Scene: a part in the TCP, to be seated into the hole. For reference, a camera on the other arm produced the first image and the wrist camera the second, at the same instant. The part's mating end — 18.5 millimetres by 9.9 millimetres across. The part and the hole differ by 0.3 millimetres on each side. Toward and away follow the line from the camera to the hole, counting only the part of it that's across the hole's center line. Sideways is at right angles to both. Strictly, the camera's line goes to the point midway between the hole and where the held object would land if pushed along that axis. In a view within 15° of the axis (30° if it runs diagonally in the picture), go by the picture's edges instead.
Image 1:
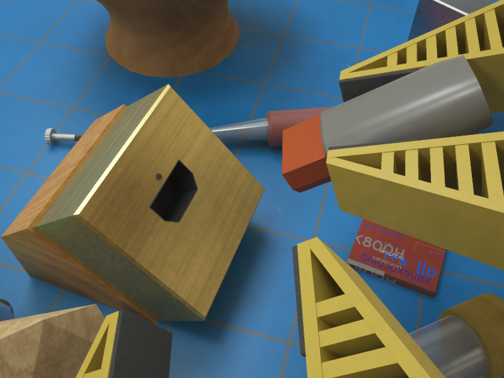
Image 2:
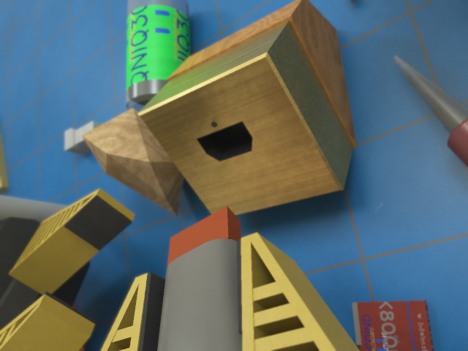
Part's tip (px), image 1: (290, 164)
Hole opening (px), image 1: (176, 194)
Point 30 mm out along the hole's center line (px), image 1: (245, 174)
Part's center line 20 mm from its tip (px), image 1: (361, 135)
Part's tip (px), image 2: (209, 232)
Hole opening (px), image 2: (227, 143)
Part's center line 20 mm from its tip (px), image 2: (208, 291)
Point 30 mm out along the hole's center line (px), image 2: (191, 201)
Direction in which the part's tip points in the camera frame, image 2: [-0.04, -0.58, 0.81]
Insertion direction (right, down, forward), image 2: [0.32, -0.60, 0.73]
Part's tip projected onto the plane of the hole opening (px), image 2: (252, 152)
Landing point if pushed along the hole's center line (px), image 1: (198, 190)

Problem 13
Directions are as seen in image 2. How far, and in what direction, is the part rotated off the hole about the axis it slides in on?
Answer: 2 degrees counterclockwise

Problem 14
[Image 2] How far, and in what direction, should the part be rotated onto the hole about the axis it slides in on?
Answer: 2 degrees clockwise

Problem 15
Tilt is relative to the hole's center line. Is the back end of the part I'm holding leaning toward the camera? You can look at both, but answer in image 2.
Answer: Yes.

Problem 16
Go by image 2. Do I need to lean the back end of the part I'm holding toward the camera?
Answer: No.
